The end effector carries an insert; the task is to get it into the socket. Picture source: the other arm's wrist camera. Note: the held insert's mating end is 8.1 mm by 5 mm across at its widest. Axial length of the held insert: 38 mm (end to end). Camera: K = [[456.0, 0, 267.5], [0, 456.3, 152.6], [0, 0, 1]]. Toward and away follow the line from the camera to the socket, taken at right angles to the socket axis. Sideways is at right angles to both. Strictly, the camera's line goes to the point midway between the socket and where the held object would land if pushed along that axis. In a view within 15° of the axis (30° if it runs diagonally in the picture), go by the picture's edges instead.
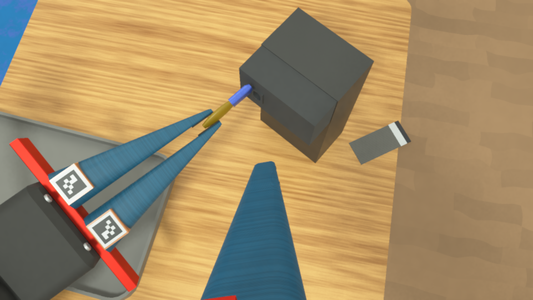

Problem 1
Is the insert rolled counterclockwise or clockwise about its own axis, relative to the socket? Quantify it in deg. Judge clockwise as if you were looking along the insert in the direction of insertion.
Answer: Hard to tell from this view: probably between 29° clockwise and 6° counterclockwise. I'd look again from closer, or from another side.

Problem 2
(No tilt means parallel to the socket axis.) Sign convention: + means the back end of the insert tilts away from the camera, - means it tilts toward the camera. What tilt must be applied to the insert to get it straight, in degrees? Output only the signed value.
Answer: -17

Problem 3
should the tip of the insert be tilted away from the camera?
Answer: yes

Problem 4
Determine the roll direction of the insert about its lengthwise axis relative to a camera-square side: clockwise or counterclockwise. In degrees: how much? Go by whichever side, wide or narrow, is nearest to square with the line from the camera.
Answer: Hard to tell from this view: somewhere between 7° clockwise and 28° counterclockwise. I'd look again from closer, or from another side.

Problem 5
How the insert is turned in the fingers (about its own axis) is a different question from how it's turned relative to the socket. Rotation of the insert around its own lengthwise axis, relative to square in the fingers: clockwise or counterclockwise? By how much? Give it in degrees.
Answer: Can't tell exactly from this view: probably between 3° counterclockwise and 39° counterclockwise. A closer look or another angle would help.

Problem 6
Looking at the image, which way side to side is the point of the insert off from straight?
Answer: Right

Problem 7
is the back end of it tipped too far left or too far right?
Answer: left

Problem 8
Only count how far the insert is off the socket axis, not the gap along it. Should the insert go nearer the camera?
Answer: No

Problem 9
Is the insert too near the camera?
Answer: Yes
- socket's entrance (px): [256, 96]
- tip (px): [250, 86]
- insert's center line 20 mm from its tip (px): [225, 107]
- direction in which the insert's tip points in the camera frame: [0.76, -0.65, 0.00]
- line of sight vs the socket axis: 70°
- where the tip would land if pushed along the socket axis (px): [252, 84]
